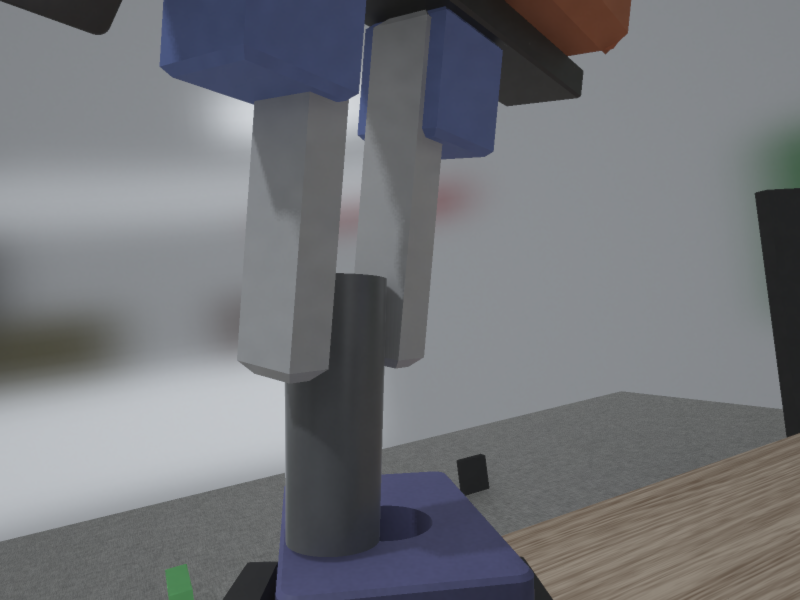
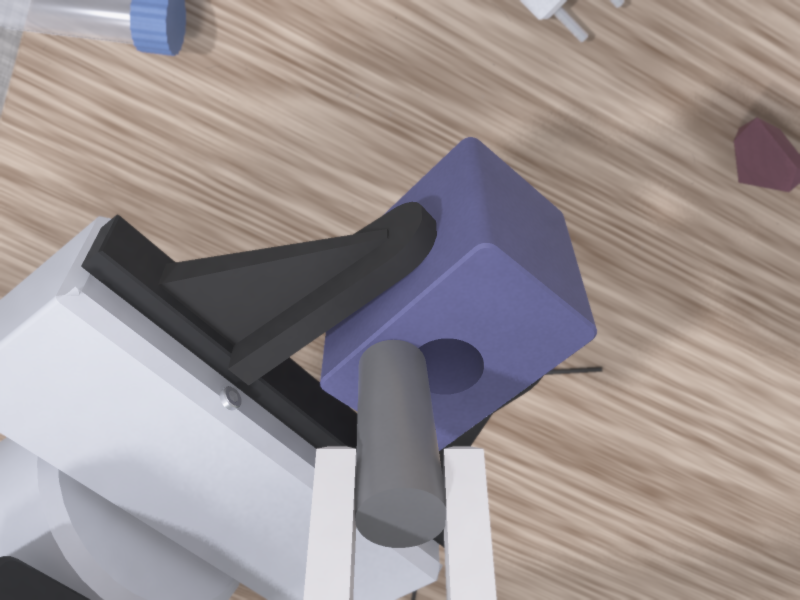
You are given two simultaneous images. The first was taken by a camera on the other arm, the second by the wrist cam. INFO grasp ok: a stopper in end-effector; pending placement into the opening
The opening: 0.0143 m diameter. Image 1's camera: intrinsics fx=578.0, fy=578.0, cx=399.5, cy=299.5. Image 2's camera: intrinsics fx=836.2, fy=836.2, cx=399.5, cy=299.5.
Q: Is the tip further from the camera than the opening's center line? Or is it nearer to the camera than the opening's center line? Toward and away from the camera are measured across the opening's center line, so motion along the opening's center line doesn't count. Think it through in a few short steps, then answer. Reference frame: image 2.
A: Image 2: tip at (392, 365), opening at (446, 367)
Image 1: tip at (333, 539), opening at (384, 521)
Let g be the gap along the axis, d the offset away from image 2's camera, and s the offset to the right in image 2
s ≈ -10.1 mm
In image 2 it looks -0.9 mm out along the axis: 0.67 g + 0.74 d + 0.03 s = -0.9
In image 1 it looks -2.1 mm out along the axis: 0.94 g - 0.21 d + 0.27 s = -2.1
Solving: g = 0.4 mm, d = -1.2 mm
=> nearer
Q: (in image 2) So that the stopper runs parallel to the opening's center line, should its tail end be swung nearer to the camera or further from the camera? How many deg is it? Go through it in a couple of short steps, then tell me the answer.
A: If it were straight, the stopper would be seen about 42° from end-on
It's seen about 41° from end-on
Its tail end leans 42 - 41 = 1° nearer to the camera, so its tip points further from the camera
=> further, 1 degree
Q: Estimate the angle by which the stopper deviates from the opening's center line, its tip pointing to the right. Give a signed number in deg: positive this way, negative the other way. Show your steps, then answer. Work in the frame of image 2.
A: Tip at (392, 365)
30 mm back along its center line: (399, 489)
If it were straight, that would be at (391, 492)
The difference has a component of 9.0 px to the right
At about 6.27 px/mm, that's 9.0 / 6.27 = 1.4 mm
Its tail end leans asin(1.4 / 30) = 3° that way, so its tip points to the left
=> -3
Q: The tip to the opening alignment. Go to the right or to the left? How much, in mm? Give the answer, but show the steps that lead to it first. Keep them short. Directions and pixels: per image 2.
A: Tip at (392, 365), opening at (446, 367)
Gap along the axis ≈ 0.5 mm
Pushed straight in, it lands at (392, 364)
Its miss has a component of 53.7 px to the left
Scale that way ≈ 5.3 px/mm
Offset = 53.7 / 5.3 = 10.1 mm
=> right, 10.1 mm
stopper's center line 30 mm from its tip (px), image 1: (335, 319)
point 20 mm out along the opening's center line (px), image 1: (383, 387)
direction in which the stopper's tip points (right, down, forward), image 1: [0.00, 1.00, -0.06]
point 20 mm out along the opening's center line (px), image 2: (451, 446)
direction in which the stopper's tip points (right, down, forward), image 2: [-0.05, -0.60, 0.80]
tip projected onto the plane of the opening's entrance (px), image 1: (333, 542)
